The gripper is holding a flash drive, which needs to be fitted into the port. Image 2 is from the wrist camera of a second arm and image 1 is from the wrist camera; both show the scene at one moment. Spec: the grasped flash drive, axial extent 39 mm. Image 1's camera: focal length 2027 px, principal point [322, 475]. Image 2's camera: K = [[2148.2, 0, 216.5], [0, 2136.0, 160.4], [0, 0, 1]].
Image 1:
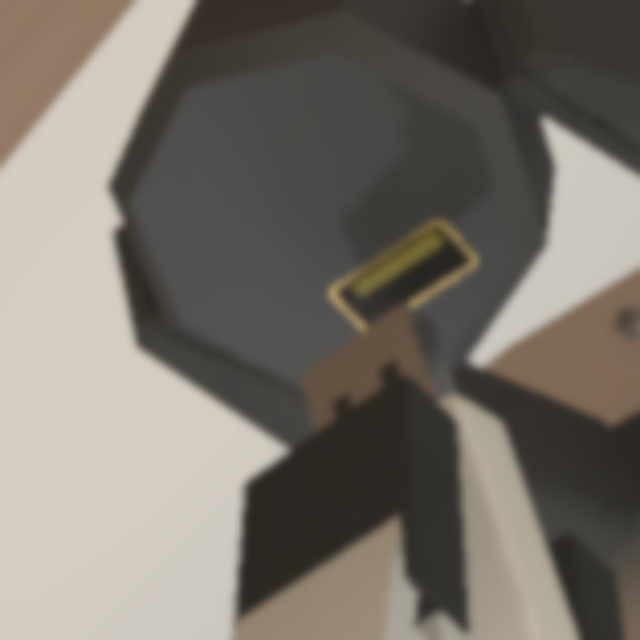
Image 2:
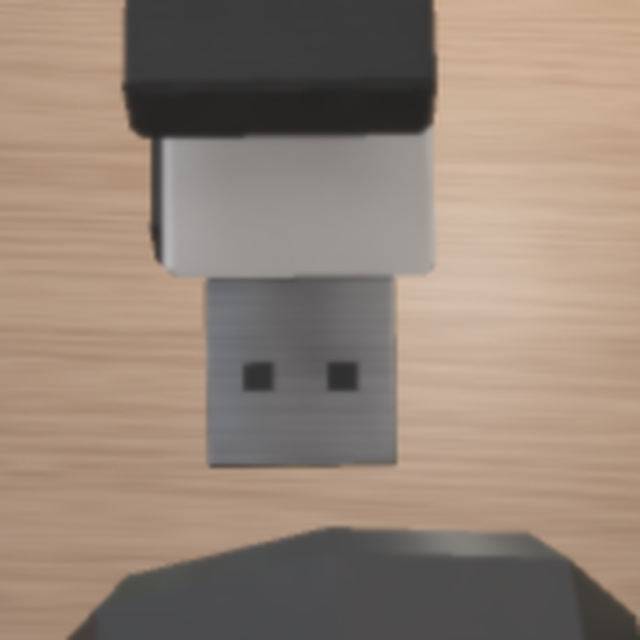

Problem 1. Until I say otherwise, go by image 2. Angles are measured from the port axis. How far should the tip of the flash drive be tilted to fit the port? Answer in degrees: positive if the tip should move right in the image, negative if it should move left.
+6°

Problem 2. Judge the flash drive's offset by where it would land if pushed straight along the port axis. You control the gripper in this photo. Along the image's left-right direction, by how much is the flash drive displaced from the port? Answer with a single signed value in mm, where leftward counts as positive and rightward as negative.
+3.5 mm

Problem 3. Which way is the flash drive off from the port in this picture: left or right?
left

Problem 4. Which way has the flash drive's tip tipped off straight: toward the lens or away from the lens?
Away from the lens, by 26°.

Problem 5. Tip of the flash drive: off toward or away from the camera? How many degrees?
Away, 26°

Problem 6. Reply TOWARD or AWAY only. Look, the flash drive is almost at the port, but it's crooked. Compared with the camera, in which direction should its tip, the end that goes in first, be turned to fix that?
TOWARD
